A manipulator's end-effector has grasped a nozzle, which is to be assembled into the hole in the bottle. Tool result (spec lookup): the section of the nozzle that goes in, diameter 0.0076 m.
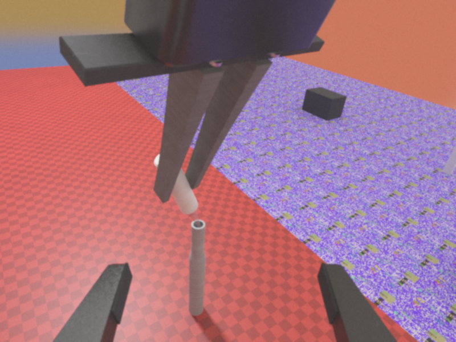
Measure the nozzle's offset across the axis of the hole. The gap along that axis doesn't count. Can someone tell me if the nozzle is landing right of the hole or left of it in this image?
It's landing right of it.
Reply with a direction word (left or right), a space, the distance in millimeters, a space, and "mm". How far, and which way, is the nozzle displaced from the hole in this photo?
right 1.3 mm
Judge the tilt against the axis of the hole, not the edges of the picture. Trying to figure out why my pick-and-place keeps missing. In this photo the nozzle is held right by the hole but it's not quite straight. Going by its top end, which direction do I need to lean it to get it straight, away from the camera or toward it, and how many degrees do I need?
Away from the camera, 14°
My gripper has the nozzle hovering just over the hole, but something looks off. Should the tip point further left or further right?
Further left.
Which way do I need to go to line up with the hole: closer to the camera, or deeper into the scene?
Deeper into the scene.
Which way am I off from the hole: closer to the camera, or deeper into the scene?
Closer to the camera.
